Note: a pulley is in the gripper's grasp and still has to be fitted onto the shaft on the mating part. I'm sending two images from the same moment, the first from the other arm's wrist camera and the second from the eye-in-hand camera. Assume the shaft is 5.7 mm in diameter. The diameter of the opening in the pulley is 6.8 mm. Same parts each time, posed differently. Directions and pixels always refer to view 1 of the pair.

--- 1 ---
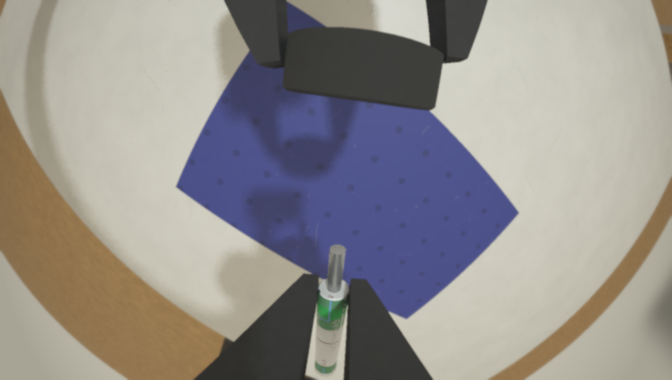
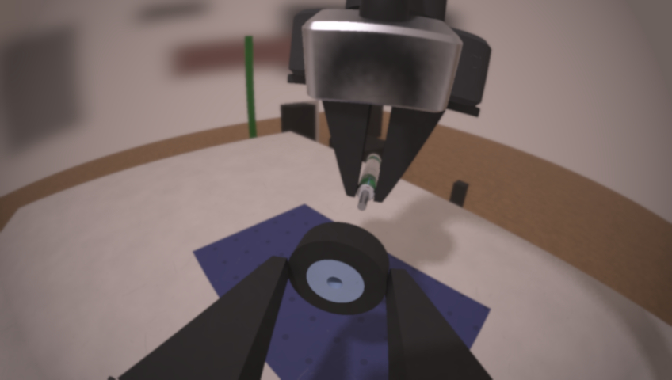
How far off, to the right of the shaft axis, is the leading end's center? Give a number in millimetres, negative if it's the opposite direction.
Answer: 1.7
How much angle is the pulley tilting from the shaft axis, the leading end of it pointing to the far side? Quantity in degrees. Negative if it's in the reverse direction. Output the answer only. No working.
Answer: 0.0
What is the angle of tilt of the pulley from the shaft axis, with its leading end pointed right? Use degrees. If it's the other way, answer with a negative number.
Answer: -2.3

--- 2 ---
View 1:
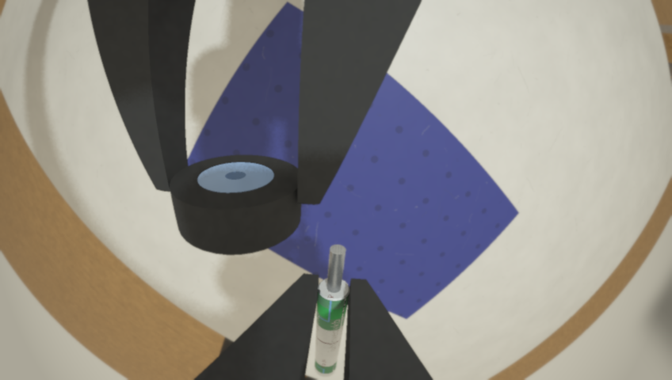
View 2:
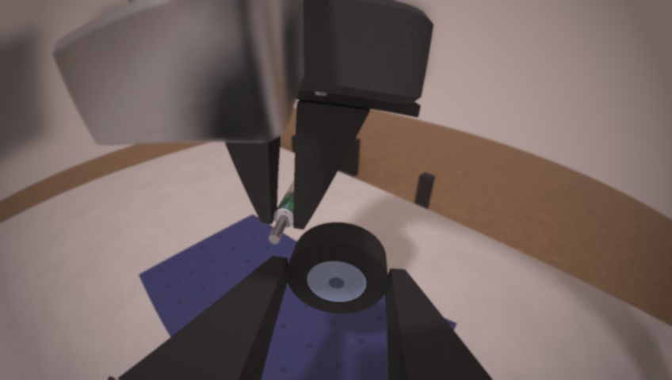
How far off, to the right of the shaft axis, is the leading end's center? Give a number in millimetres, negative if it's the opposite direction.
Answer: -34.0
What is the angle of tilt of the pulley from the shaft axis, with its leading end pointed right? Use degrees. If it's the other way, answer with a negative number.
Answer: -1.3

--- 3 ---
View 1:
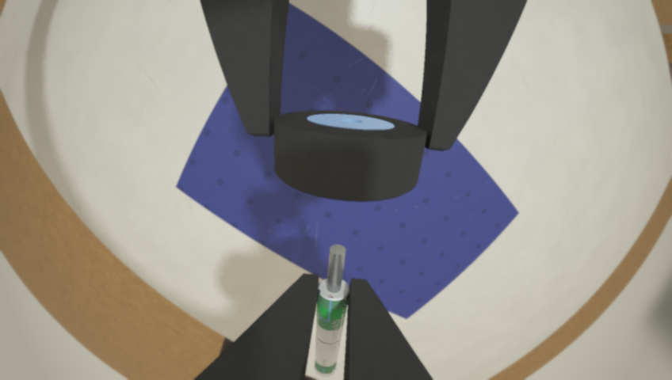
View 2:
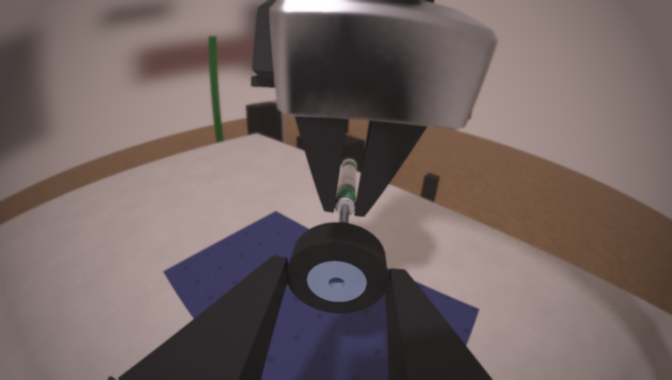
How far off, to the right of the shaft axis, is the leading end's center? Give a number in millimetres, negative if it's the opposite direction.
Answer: 0.2
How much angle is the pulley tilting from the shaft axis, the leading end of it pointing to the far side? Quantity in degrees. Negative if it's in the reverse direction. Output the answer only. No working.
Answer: -0.3
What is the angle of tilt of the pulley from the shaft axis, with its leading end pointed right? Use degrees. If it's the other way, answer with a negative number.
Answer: 0.2

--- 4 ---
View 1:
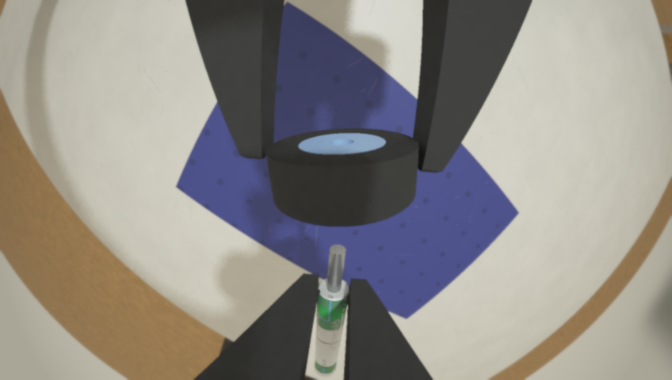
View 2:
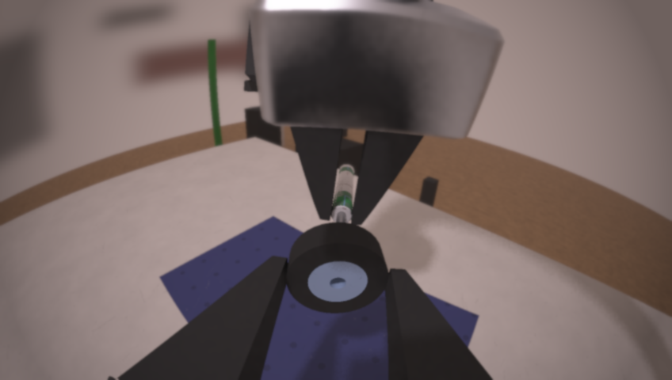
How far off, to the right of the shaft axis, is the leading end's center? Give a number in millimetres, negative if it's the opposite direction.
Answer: 0.1
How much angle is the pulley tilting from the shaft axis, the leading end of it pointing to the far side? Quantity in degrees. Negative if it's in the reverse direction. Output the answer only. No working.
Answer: -0.3
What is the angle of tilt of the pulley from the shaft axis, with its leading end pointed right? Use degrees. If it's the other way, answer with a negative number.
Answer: 7.5

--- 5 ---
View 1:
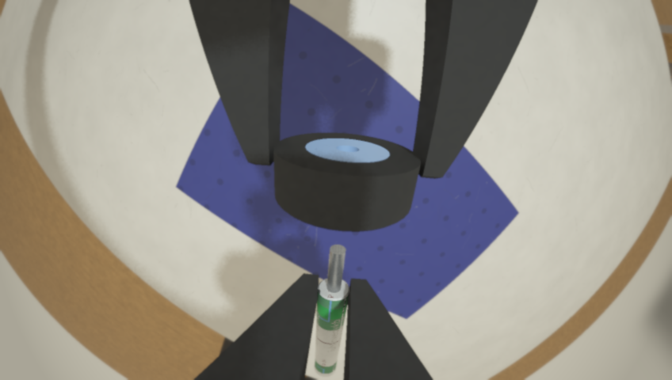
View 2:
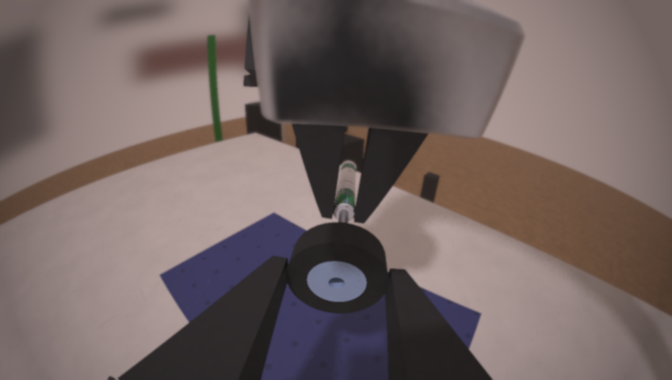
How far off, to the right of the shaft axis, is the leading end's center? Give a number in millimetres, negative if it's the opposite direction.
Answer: 0.0
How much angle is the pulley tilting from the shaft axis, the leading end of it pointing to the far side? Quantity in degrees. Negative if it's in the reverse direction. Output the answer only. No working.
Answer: 0.0
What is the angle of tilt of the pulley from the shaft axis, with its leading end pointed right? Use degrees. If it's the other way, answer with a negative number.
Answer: 0.0

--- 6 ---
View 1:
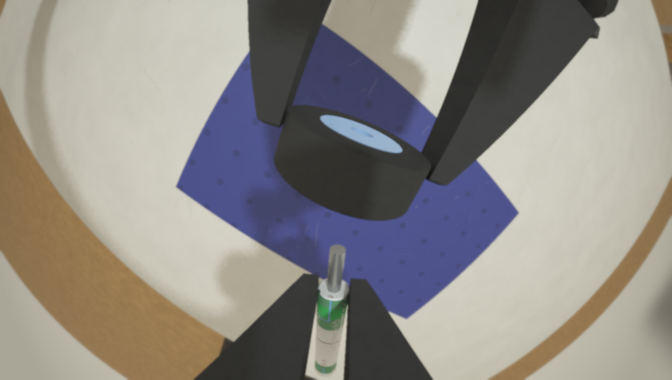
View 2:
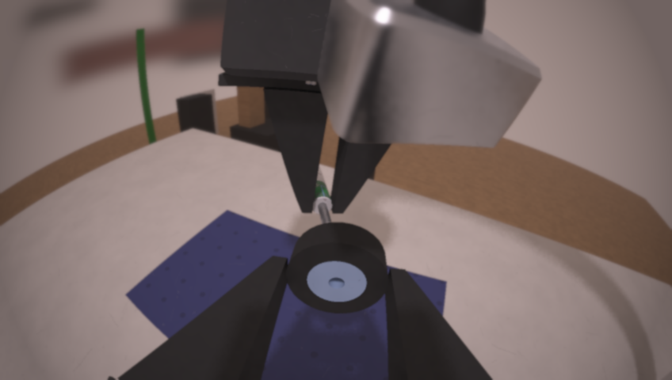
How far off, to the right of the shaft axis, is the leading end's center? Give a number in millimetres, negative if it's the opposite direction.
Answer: -0.6
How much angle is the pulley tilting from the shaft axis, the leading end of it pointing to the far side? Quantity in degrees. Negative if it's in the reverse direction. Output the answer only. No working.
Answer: 1.5
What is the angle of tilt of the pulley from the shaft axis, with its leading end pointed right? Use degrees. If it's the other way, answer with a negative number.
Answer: -15.8
